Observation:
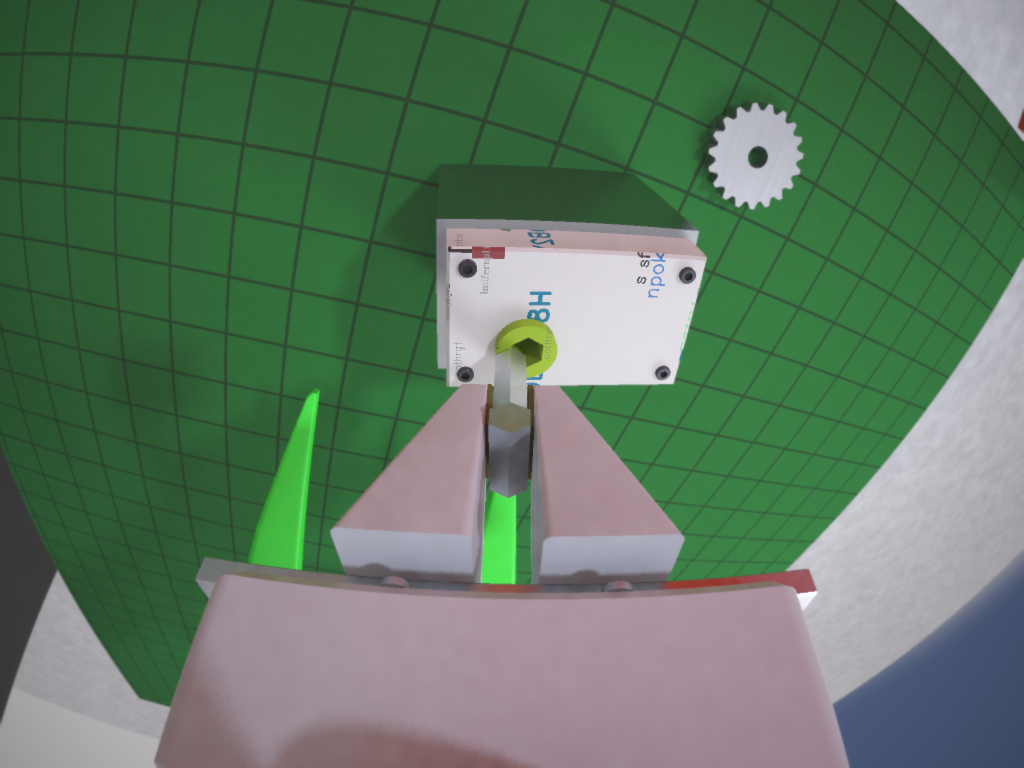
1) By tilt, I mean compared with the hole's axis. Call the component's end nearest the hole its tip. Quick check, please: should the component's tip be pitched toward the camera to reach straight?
Yes
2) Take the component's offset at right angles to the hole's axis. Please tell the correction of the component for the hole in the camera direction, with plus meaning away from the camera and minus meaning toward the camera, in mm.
-1.4 mm
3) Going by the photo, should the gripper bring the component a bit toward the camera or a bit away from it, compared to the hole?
A bit toward the camera, 1.4 mm.
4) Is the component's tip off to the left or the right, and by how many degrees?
The right, 6°
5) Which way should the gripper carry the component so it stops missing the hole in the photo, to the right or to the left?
It should carry it to the right.
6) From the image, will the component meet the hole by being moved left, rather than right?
No
